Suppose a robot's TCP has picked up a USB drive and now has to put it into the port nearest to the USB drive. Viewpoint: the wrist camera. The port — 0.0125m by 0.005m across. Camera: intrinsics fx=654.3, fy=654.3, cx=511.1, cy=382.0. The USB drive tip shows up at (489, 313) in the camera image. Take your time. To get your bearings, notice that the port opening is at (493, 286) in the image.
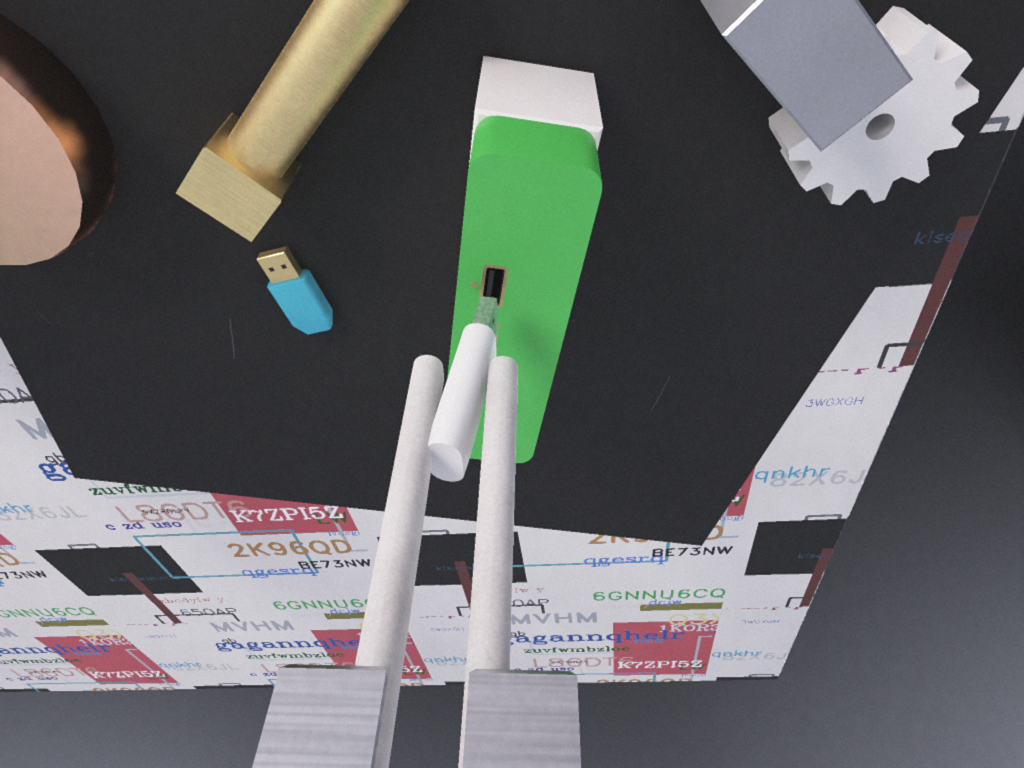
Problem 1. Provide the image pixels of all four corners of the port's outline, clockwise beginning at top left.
(486, 267), (505, 269), (499, 305), (481, 303)
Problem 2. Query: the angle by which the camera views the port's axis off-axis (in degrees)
36 degrees
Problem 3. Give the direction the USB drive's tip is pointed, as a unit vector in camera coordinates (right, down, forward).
[0.18, -0.74, 0.65]
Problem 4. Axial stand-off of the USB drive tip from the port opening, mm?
7.3 mm
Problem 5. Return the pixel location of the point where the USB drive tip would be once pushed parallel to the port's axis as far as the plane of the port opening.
(491, 296)
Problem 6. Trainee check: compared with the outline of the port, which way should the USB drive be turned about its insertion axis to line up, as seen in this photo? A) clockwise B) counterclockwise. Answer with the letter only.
A
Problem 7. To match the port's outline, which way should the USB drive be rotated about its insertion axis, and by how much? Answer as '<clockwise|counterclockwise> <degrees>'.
clockwise 8
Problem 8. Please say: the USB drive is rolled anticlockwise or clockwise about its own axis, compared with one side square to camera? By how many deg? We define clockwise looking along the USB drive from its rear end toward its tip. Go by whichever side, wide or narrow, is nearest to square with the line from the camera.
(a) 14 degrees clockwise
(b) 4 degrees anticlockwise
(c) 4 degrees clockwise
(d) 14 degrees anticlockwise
d
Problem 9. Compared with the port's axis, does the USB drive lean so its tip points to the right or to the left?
right
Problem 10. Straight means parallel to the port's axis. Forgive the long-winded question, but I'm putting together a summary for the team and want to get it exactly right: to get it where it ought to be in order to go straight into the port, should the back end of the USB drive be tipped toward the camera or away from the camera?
Toward
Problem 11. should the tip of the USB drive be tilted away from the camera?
yes
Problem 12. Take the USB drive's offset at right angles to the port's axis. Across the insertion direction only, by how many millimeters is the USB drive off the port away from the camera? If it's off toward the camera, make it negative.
+3.6 mm
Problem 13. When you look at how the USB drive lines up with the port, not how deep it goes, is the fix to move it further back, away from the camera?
No
